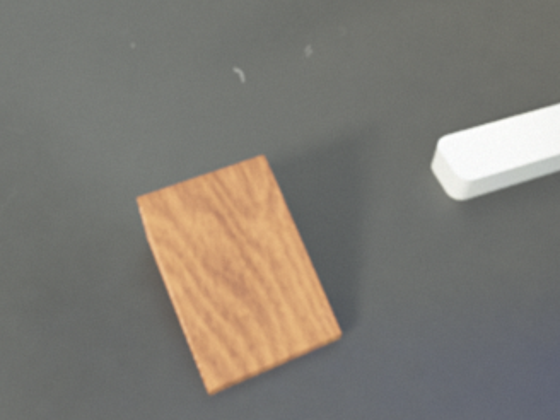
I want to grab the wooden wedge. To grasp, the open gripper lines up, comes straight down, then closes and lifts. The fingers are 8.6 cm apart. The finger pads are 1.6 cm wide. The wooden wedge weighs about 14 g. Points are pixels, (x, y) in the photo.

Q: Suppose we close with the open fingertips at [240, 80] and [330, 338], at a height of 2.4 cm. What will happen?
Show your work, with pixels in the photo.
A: Way in: clear.
Between the pads: nothing. They close 0.4 cm short of it.
Answer: The fingers miss it, and close on air.
